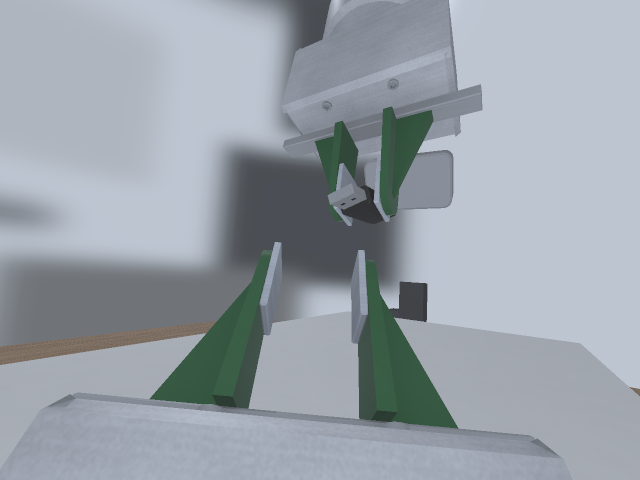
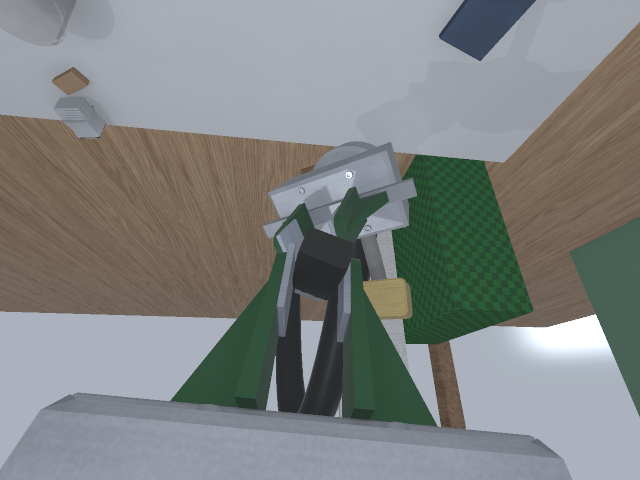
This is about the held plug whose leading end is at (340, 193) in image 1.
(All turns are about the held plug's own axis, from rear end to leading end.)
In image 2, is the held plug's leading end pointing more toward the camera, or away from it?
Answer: away
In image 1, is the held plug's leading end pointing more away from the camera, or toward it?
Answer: toward
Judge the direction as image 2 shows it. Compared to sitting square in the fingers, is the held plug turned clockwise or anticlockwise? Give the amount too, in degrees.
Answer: 14° clockwise
